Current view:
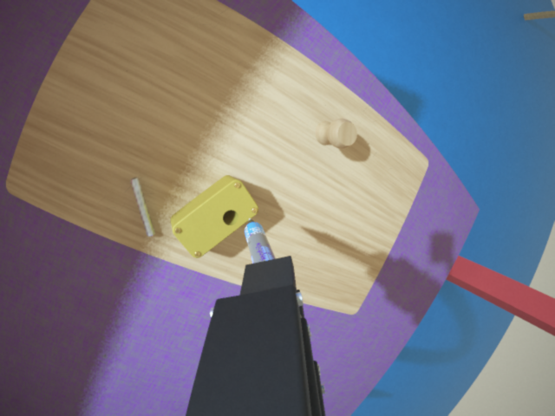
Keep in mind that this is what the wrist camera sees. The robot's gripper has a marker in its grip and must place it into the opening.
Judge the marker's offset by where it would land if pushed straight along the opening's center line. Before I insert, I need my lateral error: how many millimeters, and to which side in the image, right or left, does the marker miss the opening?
9 mm, right
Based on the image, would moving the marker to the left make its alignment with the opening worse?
No
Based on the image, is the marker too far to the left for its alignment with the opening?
No
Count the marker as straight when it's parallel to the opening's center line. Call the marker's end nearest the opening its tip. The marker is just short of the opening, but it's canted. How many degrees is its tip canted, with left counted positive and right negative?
-11.5°
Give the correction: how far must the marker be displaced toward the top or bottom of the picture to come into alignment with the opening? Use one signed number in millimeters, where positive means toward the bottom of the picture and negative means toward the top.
+6 mm
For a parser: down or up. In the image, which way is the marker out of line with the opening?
up
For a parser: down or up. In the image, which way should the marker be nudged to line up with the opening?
down
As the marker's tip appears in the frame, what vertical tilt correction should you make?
Tip tilted down
